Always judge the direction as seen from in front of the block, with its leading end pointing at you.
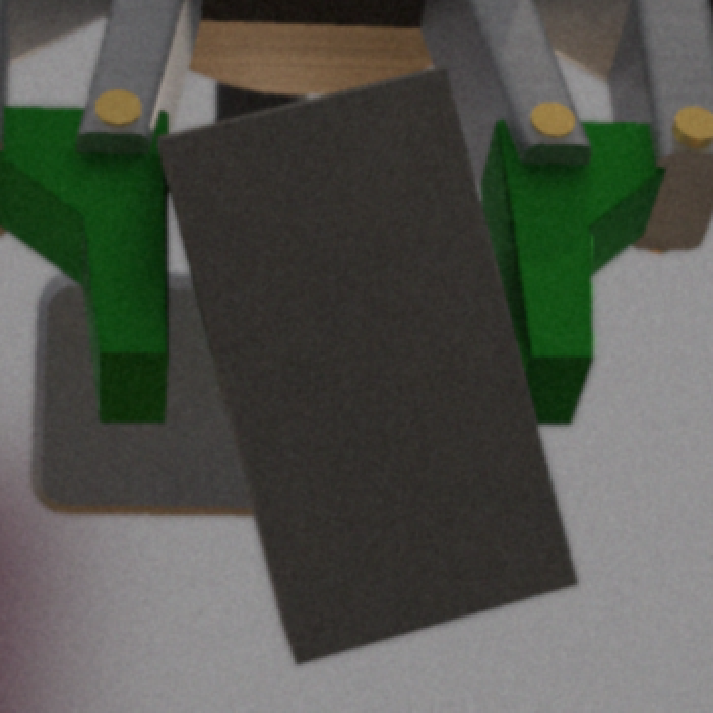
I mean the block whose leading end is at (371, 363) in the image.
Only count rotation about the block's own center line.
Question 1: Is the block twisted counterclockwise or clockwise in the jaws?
counterclockwise
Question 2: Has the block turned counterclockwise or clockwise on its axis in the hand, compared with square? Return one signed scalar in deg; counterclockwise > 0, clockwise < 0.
16
